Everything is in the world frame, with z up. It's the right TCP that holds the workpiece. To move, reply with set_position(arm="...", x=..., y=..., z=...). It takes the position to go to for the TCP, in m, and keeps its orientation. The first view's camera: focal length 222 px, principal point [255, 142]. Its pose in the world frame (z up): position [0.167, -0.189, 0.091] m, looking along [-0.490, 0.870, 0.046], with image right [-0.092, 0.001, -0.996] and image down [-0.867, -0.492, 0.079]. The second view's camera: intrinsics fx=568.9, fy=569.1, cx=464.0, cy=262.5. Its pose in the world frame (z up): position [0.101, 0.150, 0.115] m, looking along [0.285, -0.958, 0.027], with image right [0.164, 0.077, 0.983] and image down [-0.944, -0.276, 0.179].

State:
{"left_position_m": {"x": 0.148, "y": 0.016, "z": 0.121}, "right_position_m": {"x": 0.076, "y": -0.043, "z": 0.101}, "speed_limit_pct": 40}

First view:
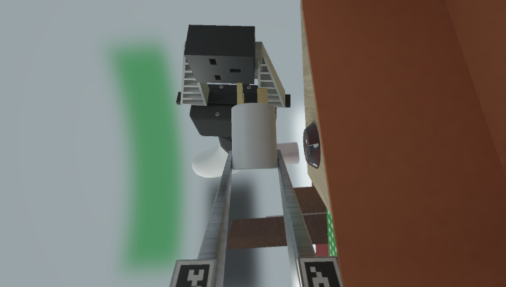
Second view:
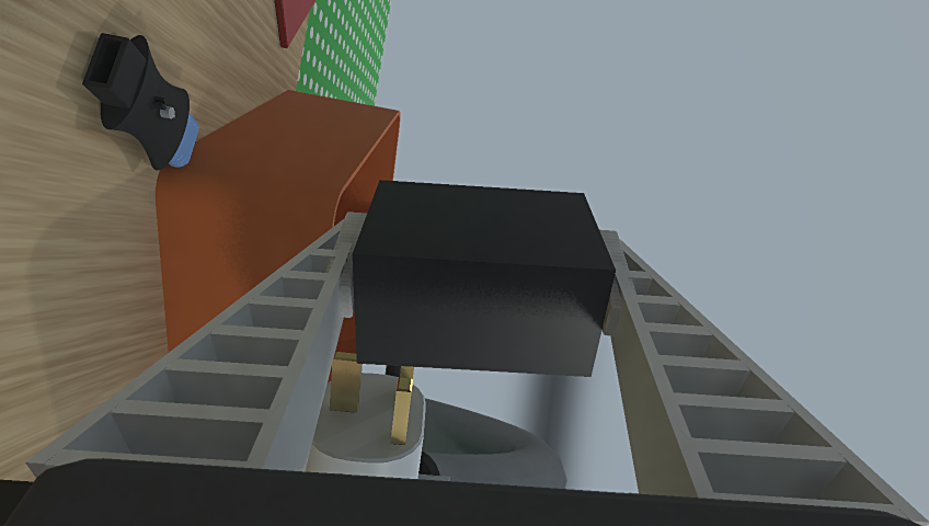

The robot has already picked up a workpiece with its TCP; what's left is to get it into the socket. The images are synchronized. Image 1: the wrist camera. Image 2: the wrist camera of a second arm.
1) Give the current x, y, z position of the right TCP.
{"x": 0.076, "y": -0.043, "z": 0.101}
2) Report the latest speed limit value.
40%
